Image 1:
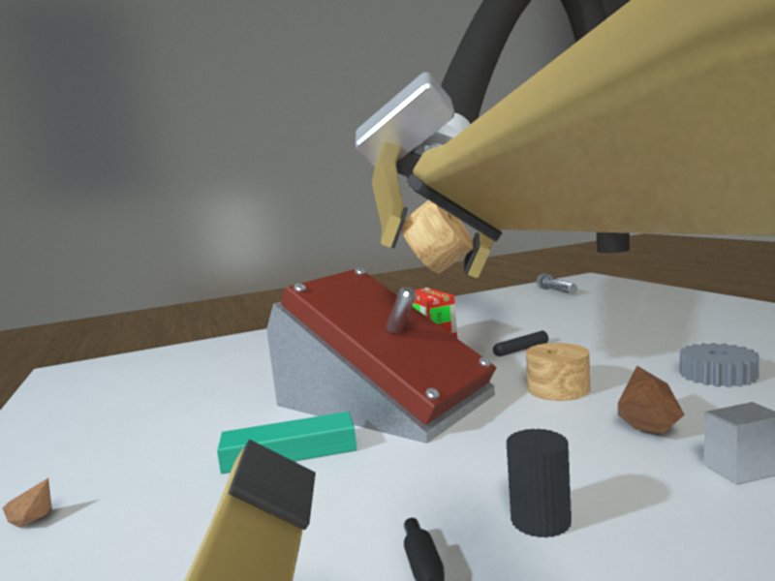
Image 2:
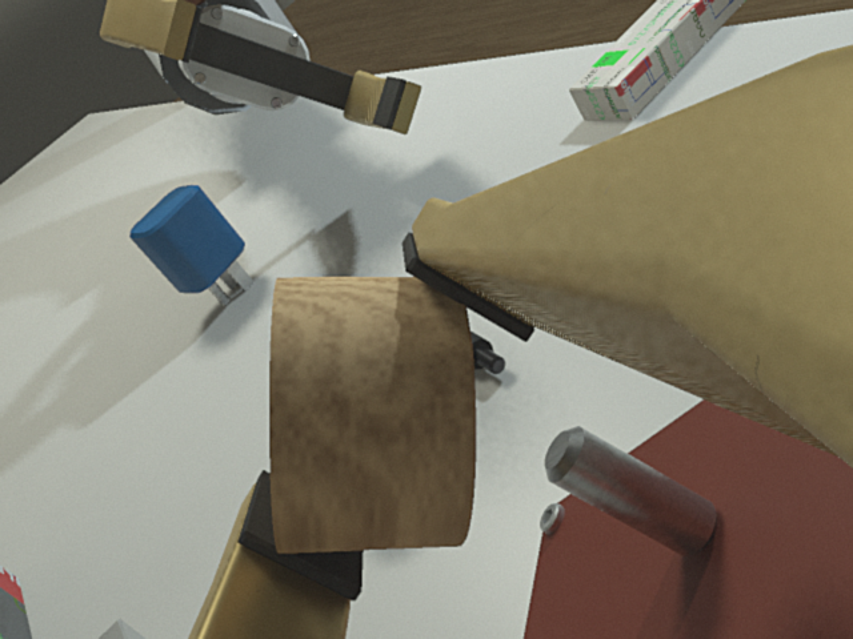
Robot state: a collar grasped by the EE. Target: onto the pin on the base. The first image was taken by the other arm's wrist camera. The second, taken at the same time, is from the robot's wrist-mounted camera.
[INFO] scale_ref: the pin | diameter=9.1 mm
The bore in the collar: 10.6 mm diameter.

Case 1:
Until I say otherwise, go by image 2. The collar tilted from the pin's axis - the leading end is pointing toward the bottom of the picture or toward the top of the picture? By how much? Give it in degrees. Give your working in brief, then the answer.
Leading end at [455, 409]
20 mm back along its center line: [293, 412]
If it were straight, that would be at [315, 330]
The difference has a component of 83.6 px toward the bottom of the picture
At about 8.29 px/mm, that's 83.6 / 8.29 = 10.1 mm
Its tail end leans asin(10.1 / 20) = 30° that way, so its leading end points toward the top of the picture
Answer: Up, 30°
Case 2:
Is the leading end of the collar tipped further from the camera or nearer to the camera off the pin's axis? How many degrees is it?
Nearer, 6°
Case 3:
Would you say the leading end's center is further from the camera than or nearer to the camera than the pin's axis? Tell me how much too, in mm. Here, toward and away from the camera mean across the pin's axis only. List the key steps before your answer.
Image 2: leading end at [455, 409], pin at [556, 449]
Image 1: leading end at [420, 247], pin at [409, 290]
Let g be the gap along the axis, d the offset away from image 2's camera, and s the offset downward in image 2
s ≈ 2.0 mm
In image 2 it looks 13.1 mm out along the axis: 0.93 g + 0.37 d = 13.1
In image 1 it looks 22.7 mm out along the axis: 0.89 g - 0.43 d + 0.16 s = 22.7
Solving: g = 19.1 mm, d = -12.6 mm
Answer: Nearer, 12.6 mm
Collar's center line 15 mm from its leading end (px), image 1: [443, 229]
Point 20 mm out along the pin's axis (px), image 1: [422, 256]
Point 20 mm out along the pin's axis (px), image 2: [437, 382]
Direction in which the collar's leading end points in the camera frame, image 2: [0.99, -0.01, 0.10]
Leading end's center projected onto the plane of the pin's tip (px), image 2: [581, 480]
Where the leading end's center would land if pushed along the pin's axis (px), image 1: [408, 278]
